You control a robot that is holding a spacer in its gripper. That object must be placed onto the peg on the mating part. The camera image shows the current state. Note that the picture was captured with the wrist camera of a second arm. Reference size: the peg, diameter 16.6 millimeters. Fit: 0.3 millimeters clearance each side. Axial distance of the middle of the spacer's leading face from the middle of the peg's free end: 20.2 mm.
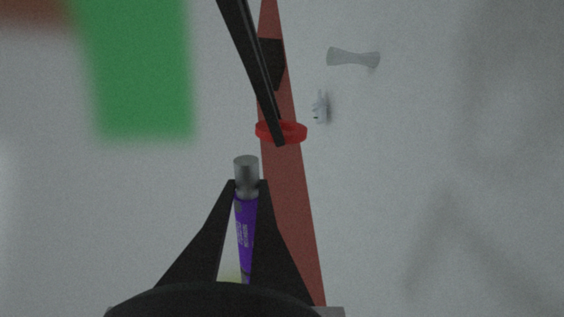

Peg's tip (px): x=246, y=160
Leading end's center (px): x=280, y=134
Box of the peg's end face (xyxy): [233, 154, 258, 165]
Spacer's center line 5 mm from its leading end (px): x=281, y=126
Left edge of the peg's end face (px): x=233, y=160
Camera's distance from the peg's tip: 15.3 cm
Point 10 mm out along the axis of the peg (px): x=245, y=145
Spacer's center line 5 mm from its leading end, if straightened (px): x=280, y=126
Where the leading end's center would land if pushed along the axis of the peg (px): x=280, y=165
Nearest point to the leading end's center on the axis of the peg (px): x=244, y=130

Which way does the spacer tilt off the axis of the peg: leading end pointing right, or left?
Left

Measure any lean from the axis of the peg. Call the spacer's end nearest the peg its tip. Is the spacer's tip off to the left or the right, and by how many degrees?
The left, 4.9°

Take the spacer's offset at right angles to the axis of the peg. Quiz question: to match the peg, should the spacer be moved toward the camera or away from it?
Away from it
